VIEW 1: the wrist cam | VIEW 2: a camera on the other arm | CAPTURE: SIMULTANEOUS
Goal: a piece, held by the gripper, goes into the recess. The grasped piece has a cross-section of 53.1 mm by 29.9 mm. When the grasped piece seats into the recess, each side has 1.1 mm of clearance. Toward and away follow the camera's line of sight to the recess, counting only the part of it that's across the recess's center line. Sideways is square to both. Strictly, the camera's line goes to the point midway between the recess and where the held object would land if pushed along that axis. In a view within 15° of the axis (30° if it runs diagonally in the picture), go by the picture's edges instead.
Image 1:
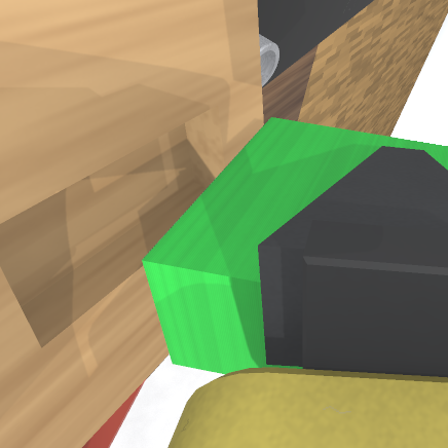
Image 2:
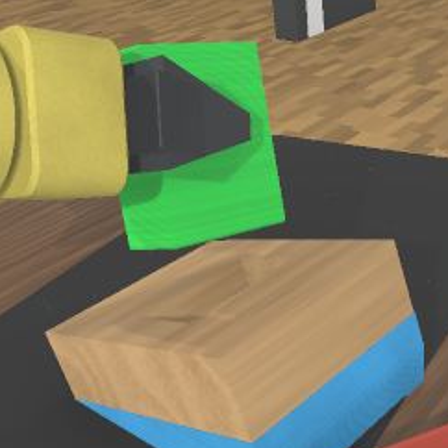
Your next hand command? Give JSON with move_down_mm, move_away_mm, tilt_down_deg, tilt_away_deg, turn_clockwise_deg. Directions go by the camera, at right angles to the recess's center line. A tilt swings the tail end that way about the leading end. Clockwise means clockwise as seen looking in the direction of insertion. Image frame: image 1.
{"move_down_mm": 4.3, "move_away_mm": -3.4, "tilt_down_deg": 10, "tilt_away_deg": -7, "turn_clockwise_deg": 0}
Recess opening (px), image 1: (142, 209)
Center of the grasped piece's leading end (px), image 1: (226, 222)
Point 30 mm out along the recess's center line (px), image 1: (248, 252)
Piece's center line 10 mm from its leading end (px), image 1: (267, 229)
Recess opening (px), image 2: (216, 287)
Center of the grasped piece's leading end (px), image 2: (210, 235)
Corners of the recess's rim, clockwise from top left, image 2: (137, 317), (239, 257), (292, 258), (188, 323)
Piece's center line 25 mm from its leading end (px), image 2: (198, 171)
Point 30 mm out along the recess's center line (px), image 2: (190, 216)
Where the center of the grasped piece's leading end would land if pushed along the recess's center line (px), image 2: (226, 281)
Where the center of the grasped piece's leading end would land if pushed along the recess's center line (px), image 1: (160, 196)
